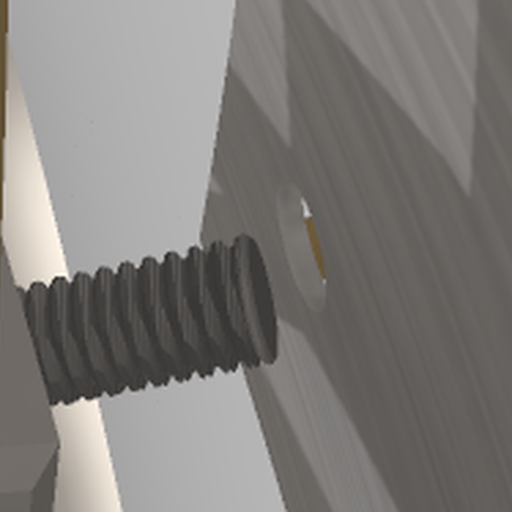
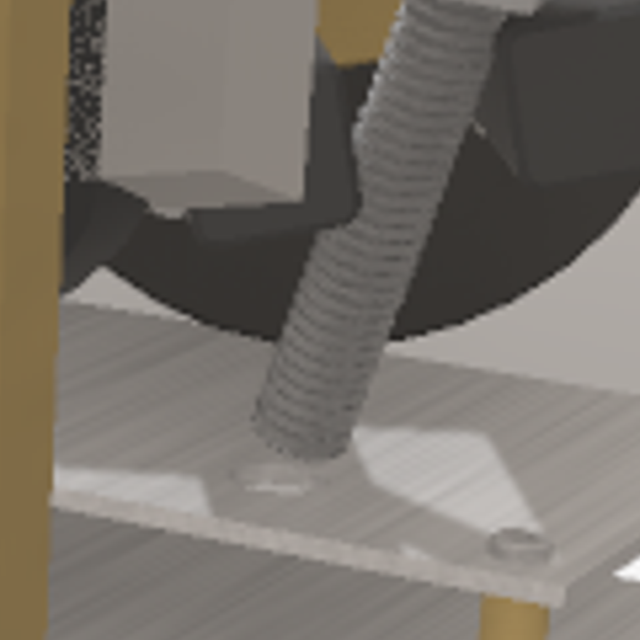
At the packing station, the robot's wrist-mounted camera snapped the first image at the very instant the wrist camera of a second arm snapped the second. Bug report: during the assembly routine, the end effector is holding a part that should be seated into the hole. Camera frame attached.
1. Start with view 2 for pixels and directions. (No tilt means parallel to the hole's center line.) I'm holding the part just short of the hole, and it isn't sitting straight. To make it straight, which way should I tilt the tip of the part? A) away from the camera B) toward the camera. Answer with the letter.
B
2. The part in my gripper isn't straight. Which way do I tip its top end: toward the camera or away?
Away from the camera.
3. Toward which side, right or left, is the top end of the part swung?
right
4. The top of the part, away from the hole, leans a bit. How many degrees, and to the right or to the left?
13° to the right
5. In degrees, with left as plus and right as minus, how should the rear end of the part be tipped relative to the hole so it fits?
+13°
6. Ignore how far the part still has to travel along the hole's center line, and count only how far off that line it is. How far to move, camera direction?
2.1 mm toward the camera.
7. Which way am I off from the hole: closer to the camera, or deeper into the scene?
Deeper into the scene.
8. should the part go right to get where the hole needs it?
no
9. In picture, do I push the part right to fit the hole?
No
